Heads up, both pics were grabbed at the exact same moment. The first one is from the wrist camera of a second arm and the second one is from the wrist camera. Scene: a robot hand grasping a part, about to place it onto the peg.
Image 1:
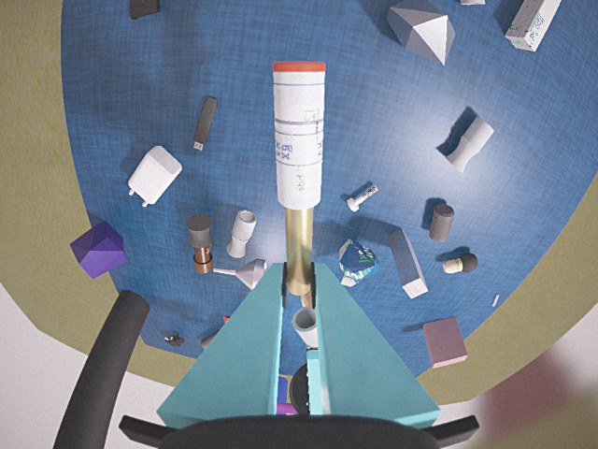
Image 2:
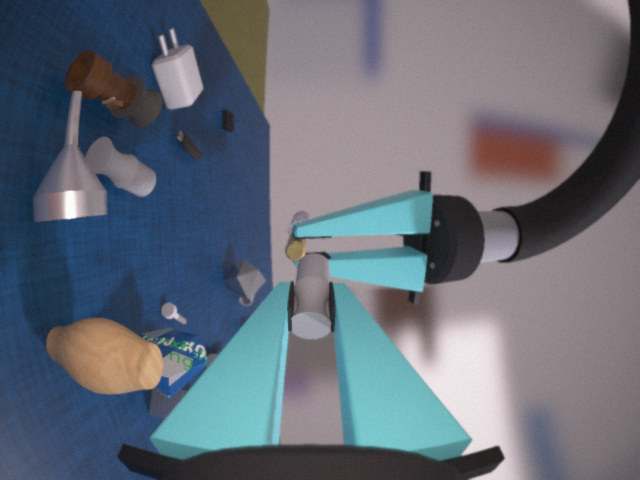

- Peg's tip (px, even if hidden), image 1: (298, 288)
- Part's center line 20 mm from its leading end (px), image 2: (312, 288)
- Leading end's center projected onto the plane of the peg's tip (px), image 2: (313, 258)
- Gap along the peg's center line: 14.5 mm
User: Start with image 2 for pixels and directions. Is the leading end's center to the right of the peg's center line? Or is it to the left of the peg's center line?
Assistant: Right
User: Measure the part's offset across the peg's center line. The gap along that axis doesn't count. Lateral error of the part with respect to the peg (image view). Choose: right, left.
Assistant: Right
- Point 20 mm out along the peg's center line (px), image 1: (298, 308)
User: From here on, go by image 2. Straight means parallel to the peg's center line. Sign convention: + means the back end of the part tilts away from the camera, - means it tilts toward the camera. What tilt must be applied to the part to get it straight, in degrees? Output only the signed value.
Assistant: -20
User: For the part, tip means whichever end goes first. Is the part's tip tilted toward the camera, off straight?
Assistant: Yes.
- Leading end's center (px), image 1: (306, 318)
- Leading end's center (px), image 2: (313, 265)
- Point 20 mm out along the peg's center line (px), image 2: (293, 261)
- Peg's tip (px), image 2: (295, 251)
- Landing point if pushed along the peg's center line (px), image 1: (307, 304)
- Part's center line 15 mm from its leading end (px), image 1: (313, 329)
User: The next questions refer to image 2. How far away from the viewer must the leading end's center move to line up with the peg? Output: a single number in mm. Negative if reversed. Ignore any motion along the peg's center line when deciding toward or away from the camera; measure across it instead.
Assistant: -3.5
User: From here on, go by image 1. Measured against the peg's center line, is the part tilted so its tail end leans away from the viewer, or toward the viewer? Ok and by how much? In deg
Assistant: 3° away
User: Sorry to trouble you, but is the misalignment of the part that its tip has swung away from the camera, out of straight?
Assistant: No
